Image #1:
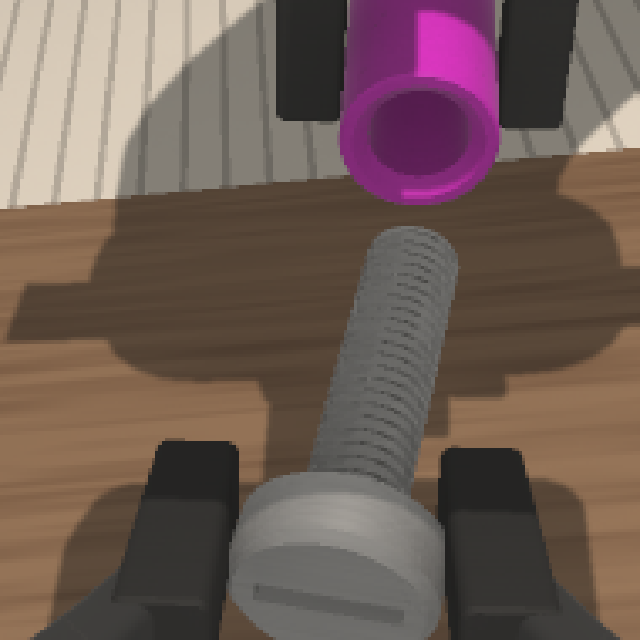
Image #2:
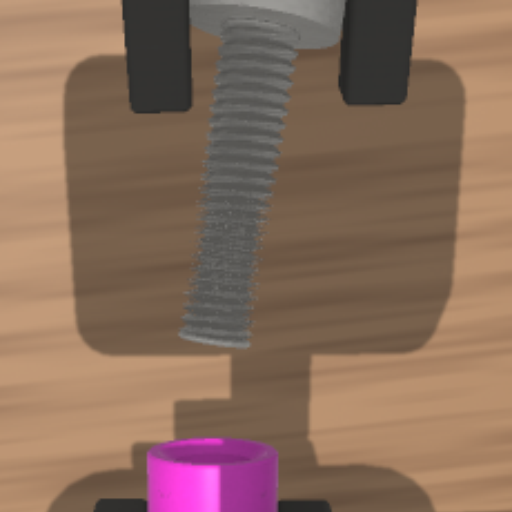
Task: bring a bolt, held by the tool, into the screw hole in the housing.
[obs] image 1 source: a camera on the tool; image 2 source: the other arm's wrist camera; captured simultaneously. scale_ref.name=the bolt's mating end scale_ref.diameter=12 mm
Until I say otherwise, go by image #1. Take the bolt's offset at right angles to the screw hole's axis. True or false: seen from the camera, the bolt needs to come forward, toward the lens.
True
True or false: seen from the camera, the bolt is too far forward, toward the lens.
False
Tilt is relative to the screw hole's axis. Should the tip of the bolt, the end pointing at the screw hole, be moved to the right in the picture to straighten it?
No
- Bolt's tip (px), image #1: (413, 260)
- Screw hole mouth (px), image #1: (418, 143)
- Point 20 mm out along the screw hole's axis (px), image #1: (416, 245)
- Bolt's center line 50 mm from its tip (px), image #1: (334, 579)
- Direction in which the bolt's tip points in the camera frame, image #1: [0.21, -0.77, 0.60]
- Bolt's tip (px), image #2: (214, 341)
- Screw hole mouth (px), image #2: (212, 450)
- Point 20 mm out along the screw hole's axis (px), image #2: (213, 321)
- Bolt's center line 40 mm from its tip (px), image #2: (255, 66)
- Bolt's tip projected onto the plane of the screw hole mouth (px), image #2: (213, 443)
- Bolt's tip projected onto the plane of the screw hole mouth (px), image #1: (415, 178)
